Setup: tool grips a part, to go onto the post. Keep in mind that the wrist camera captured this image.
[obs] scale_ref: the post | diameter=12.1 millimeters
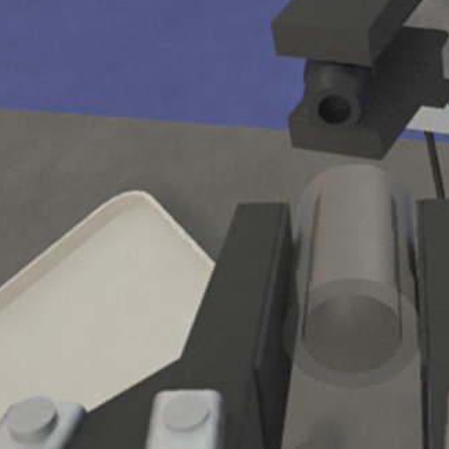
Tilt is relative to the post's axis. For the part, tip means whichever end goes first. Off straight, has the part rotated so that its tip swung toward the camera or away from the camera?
Away from the camera

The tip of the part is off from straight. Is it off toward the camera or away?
away

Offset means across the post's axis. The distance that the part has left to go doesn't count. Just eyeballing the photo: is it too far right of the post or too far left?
It's too far right.

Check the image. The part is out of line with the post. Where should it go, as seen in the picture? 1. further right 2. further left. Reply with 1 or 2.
2

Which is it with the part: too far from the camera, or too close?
Too close to the camera, 0.7 mm.
